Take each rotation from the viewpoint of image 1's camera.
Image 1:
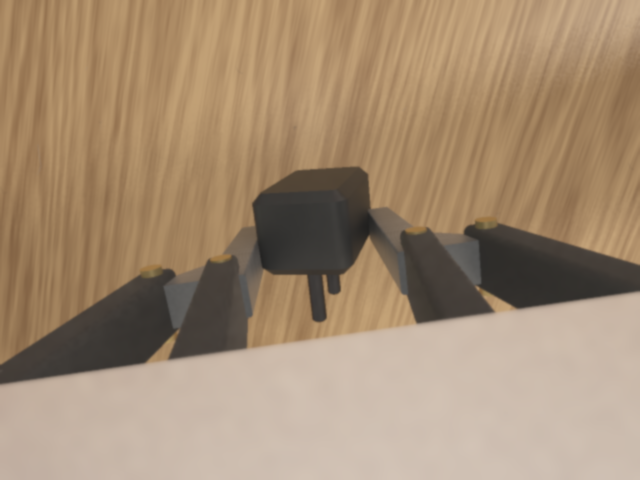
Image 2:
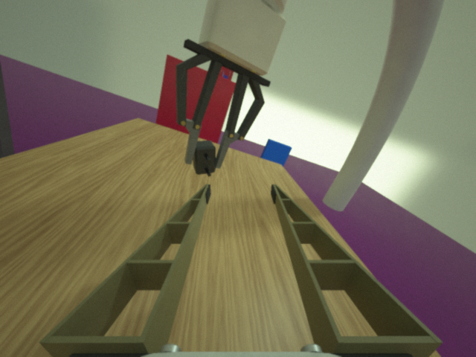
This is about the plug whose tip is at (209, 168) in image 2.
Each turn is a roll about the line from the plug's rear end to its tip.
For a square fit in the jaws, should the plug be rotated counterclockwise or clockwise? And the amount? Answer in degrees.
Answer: 17° counterclockwise
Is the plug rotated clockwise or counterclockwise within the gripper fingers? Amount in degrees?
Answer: 17° clockwise
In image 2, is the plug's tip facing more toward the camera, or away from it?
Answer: toward
